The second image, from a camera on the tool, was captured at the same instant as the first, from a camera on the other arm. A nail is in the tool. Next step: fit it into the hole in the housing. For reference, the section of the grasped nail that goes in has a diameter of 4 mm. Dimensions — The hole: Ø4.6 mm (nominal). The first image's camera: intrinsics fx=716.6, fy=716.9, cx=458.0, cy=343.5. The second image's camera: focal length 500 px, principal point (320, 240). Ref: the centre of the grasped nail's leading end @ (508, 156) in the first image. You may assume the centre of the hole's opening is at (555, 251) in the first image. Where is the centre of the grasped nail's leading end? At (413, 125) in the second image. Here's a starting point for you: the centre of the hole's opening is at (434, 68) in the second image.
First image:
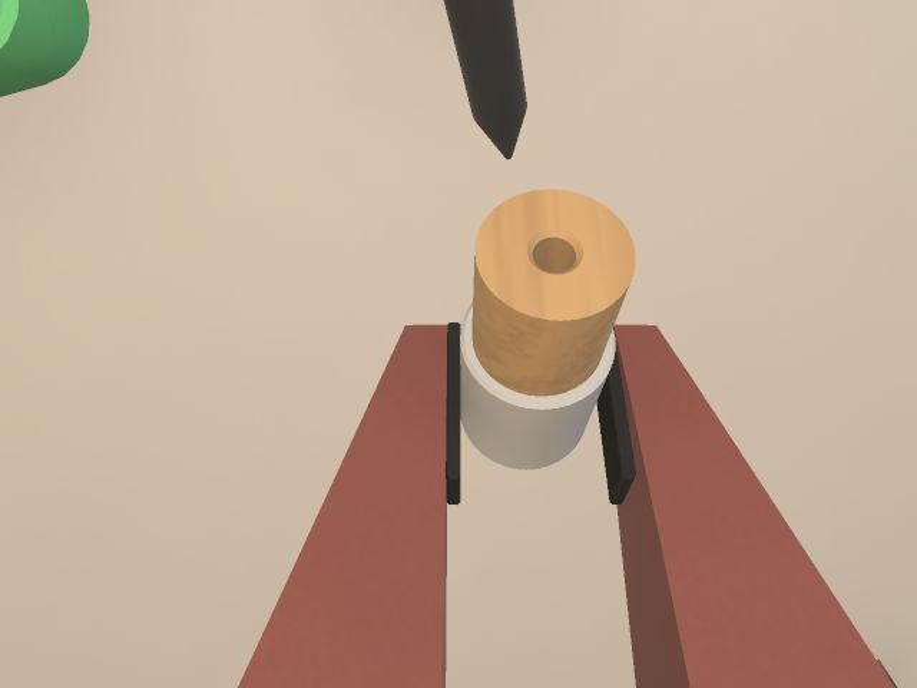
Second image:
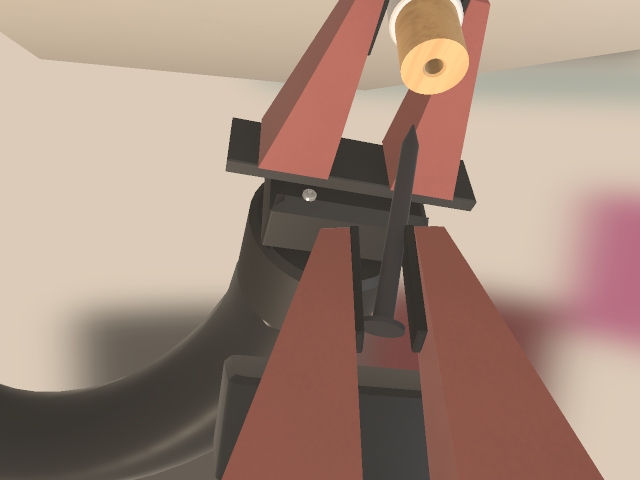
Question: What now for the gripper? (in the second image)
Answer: Tilt the nail's back end 13° to the right, pivoting on its tip. Move the nail 7 mm to the right. Then push it straight in.
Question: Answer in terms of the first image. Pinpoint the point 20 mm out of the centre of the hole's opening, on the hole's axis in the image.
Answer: (584, 104)
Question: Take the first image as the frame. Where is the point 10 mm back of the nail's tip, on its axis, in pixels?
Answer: (492, 69)
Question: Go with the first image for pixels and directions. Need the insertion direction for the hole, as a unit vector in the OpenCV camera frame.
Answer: [0.00, 0.48, 0.88]
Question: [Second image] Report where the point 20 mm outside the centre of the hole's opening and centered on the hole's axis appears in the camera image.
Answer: (445, 125)
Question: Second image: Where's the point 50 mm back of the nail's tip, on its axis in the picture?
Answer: (381, 327)
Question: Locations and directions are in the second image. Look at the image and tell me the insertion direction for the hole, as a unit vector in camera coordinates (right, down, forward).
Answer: [0.00, -0.84, 0.54]
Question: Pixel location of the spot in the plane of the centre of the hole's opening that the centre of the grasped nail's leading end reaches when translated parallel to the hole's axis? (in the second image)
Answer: (406, 74)
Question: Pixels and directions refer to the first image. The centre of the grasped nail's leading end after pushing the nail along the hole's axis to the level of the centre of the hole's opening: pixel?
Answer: (497, 280)
